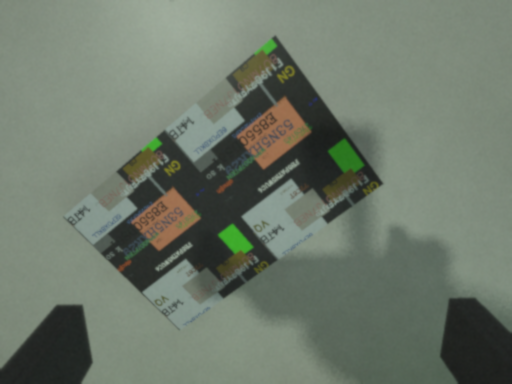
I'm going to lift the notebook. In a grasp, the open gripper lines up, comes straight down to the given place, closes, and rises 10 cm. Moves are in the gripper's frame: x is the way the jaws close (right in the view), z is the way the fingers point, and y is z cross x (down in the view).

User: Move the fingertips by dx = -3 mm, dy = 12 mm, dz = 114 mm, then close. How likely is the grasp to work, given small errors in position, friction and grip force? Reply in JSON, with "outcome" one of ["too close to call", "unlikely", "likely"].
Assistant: {"outcome": "unlikely"}

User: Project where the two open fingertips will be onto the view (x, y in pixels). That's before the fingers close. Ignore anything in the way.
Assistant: (172, 219) and (336, 216)
